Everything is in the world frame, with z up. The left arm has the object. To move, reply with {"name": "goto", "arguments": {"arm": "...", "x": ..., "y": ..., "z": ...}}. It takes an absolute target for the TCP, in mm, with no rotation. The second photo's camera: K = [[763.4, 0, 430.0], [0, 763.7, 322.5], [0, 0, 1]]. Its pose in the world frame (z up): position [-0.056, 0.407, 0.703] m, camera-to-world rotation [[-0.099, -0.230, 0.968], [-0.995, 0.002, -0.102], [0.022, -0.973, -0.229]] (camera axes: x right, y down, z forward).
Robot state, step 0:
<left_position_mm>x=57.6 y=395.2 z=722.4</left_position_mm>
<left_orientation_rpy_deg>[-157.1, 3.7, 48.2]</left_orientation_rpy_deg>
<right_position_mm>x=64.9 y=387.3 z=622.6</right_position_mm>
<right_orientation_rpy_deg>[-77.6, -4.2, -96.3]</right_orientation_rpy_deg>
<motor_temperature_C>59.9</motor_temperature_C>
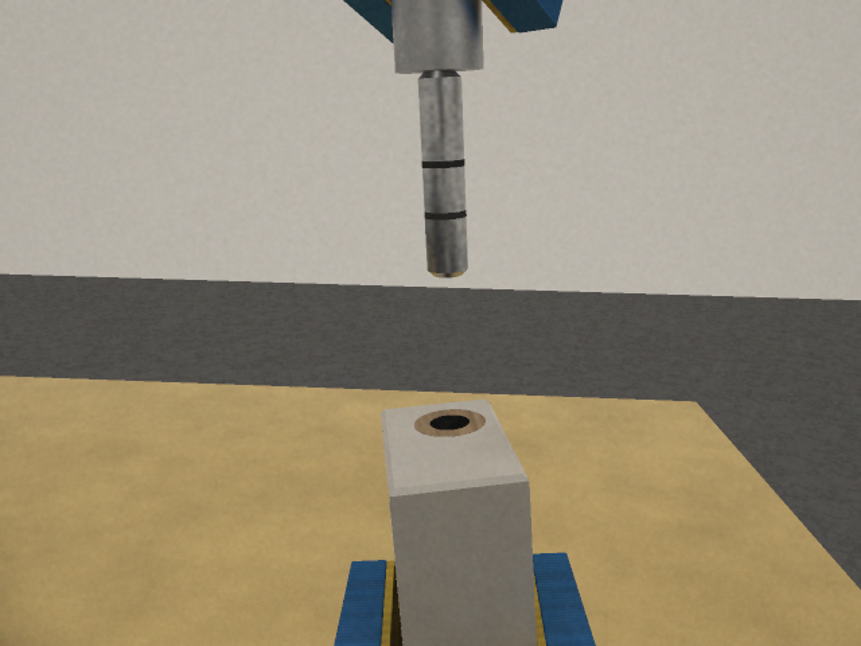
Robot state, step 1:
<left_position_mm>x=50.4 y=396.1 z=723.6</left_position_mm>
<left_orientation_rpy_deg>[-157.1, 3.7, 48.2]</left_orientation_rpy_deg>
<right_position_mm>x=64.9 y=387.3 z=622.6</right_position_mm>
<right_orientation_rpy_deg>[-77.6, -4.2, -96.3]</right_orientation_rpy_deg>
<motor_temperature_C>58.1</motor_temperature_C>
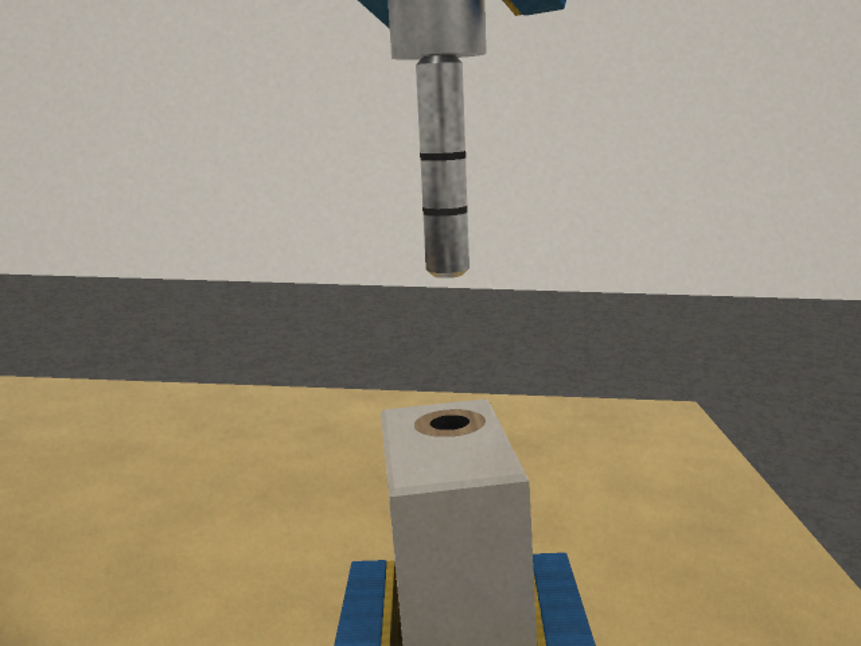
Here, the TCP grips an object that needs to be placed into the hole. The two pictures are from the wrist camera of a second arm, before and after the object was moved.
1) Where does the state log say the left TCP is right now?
x=50.4 y=396.1 z=723.6
